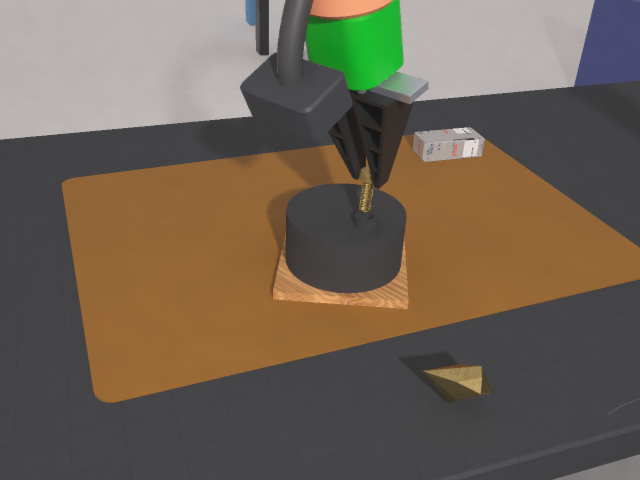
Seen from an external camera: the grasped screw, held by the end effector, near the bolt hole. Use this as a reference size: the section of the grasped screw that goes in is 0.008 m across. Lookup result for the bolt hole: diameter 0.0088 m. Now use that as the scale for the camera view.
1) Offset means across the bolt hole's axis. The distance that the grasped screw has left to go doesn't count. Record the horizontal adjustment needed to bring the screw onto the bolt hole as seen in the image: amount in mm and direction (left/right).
3 mm right
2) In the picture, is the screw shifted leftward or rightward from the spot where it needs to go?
It's shifted leftward.
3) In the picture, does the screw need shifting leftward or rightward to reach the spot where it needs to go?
It needs shifting rightward.
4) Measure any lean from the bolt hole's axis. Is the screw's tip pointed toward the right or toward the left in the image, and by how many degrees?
Toward the left, 5°
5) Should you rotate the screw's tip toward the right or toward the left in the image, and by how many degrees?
Toward the right, 5°
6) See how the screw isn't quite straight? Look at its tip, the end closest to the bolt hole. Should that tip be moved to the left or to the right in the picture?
Right
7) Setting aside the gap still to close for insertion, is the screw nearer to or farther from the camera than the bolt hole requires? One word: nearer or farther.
farther
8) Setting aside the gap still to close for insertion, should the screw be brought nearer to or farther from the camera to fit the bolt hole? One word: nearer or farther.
nearer
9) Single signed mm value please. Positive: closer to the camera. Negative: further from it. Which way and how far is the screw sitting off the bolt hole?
-6
